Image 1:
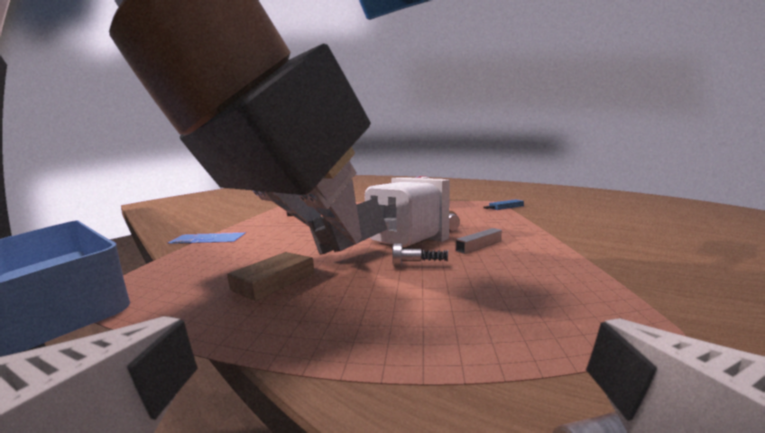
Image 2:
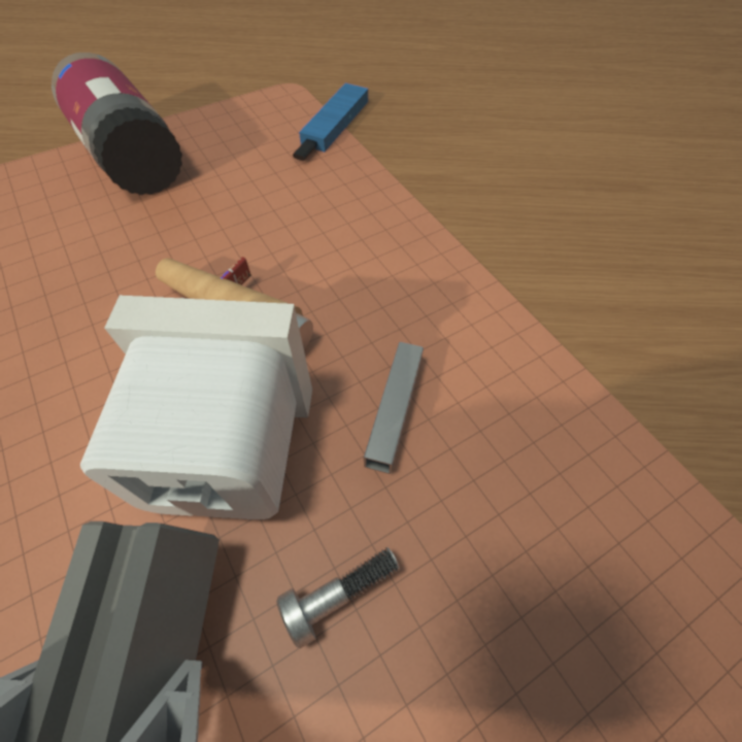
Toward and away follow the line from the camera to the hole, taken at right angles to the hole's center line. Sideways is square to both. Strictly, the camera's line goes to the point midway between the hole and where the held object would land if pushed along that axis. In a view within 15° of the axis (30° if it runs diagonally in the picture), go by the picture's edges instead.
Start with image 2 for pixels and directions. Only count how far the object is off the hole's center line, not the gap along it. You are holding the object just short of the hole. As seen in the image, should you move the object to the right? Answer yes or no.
Yes
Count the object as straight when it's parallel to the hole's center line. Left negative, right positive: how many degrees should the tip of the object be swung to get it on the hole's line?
2.4°
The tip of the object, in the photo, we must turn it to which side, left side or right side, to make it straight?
right
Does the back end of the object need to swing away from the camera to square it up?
No
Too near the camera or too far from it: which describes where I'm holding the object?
Too far from it.
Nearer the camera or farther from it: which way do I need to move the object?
Nearer the camera.
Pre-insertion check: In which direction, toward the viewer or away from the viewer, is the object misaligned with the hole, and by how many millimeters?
Away from the viewer, 3 mm
